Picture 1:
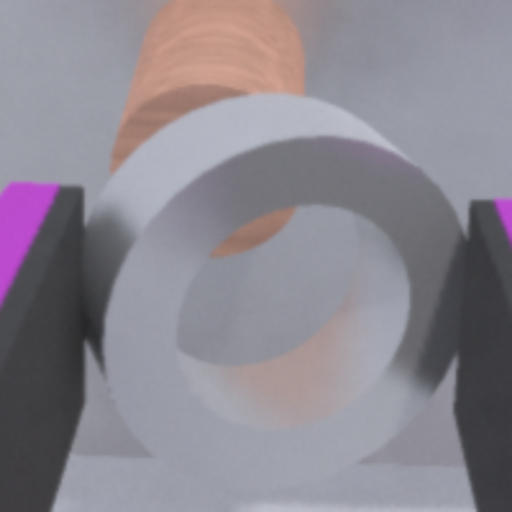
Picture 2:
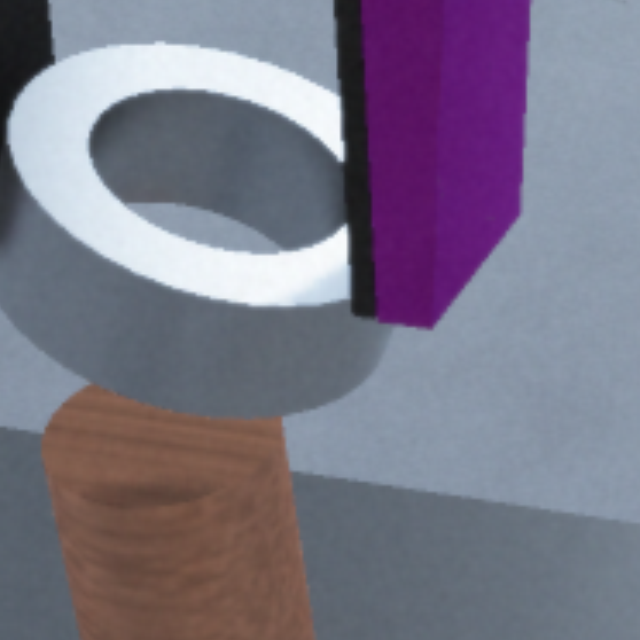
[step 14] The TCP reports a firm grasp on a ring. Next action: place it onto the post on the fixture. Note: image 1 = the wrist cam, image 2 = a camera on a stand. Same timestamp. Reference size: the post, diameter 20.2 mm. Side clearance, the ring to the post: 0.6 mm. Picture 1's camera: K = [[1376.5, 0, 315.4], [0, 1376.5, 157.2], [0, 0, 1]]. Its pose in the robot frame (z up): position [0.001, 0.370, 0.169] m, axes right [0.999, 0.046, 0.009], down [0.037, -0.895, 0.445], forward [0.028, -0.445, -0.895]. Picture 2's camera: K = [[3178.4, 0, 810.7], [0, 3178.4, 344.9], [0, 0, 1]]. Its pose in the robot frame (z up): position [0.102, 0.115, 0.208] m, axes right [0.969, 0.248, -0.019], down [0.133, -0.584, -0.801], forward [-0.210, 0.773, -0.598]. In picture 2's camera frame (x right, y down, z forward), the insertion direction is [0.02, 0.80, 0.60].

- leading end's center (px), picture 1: (253, 264)
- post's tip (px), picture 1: (208, 173)
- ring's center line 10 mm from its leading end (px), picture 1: (289, 311)
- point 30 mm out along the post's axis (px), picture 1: (186, 336)
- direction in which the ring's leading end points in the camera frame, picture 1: [-0.36, -0.34, 0.87]
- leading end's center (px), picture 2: (188, 284)
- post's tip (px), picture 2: (161, 431)
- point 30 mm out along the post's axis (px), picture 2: (107, 133)
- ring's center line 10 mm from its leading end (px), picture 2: (217, 186)
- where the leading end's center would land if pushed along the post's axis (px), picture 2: (215, 445)
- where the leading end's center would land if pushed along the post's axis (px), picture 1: (258, 181)
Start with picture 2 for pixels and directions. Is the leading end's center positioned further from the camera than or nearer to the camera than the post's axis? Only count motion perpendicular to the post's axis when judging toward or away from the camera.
nearer
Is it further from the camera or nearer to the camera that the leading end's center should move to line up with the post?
further
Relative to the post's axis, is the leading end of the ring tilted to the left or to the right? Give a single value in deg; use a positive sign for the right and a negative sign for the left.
-20
